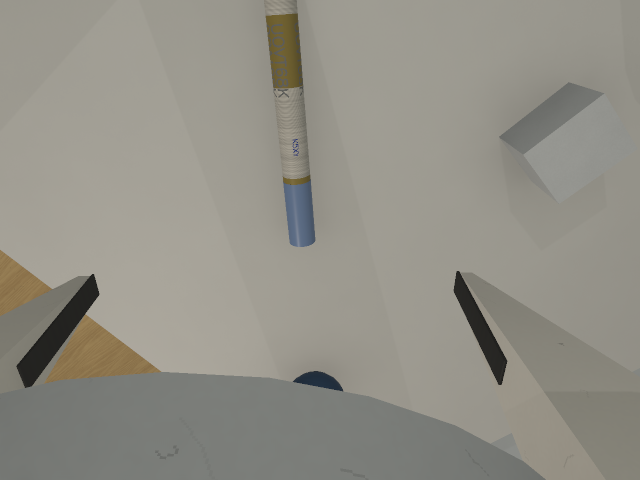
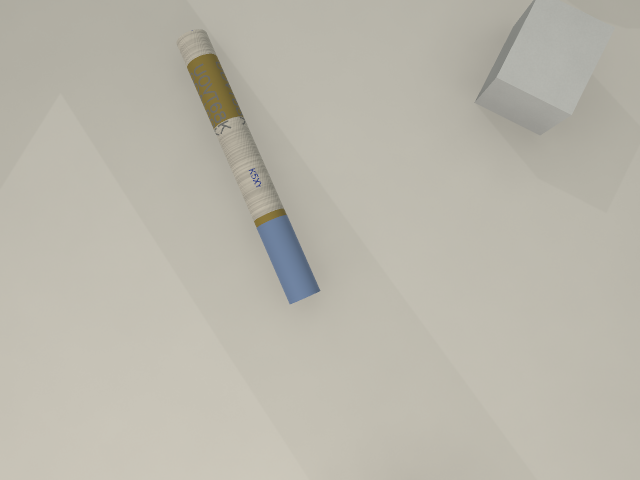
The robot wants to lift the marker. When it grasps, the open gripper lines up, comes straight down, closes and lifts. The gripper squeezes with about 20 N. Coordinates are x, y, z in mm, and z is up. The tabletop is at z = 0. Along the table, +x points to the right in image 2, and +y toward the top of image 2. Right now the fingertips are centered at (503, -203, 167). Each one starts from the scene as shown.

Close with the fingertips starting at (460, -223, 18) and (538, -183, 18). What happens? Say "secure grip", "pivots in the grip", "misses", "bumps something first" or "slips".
misses

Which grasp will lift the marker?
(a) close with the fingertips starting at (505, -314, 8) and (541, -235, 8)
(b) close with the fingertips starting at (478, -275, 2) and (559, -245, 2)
(b)

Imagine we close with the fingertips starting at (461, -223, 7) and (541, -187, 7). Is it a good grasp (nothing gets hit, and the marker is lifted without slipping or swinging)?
Yes

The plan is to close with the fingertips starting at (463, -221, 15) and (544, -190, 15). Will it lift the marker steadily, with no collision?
No

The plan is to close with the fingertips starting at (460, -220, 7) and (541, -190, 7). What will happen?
It's held firmly, and lifts cleanly.

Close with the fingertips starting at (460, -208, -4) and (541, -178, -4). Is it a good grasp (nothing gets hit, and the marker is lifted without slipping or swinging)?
No.
